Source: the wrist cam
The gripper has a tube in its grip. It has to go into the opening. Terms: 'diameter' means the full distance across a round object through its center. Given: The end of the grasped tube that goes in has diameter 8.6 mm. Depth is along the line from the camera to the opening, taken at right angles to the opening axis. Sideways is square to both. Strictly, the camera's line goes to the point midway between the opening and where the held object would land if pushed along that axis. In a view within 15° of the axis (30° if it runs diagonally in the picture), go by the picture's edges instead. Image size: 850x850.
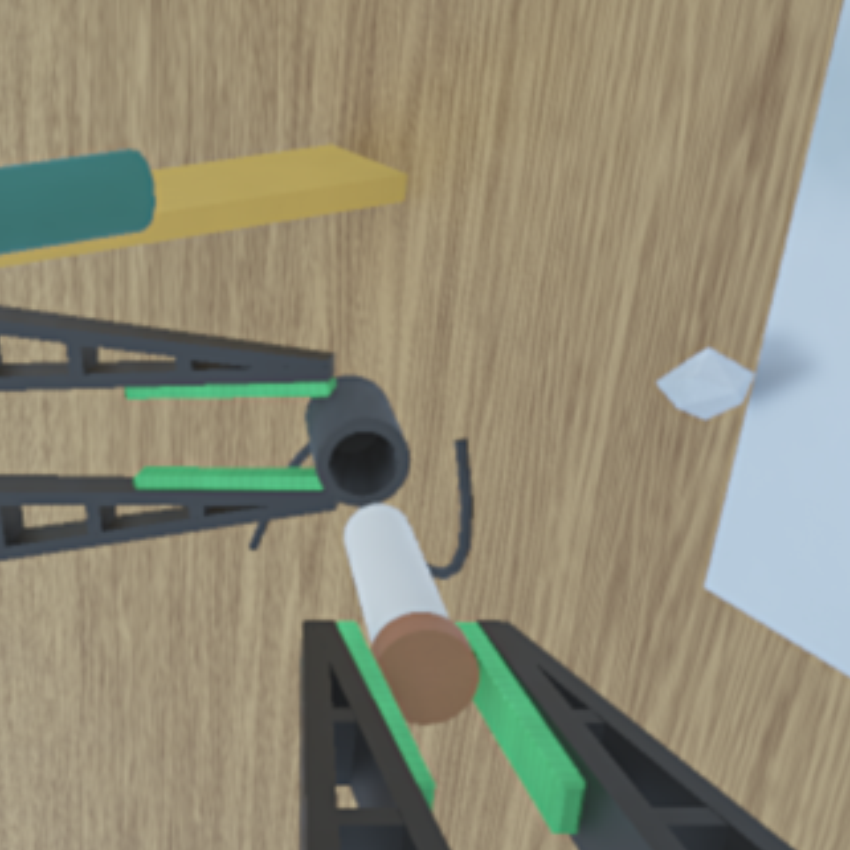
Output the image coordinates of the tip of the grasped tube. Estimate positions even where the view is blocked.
x=376, y=533
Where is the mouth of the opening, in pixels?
x=363, y=463
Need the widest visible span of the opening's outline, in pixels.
69
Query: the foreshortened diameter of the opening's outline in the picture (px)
64
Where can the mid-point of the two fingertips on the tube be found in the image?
x=403, y=642
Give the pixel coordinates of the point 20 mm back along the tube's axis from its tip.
x=394, y=584
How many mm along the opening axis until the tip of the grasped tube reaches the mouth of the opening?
24.5 mm
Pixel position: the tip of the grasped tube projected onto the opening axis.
x=381, y=521
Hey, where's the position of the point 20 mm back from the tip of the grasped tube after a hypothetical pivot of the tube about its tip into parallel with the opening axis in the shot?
x=395, y=593
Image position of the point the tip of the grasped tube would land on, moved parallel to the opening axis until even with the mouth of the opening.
x=358, y=474
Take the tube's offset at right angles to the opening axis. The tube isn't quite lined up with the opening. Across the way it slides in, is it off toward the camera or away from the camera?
away
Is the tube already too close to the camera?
No
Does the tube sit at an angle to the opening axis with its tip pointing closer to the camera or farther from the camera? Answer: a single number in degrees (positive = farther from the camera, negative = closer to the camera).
+3
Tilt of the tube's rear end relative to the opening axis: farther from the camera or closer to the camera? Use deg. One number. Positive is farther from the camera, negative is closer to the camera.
-3
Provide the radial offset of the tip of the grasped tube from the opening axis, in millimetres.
1.8
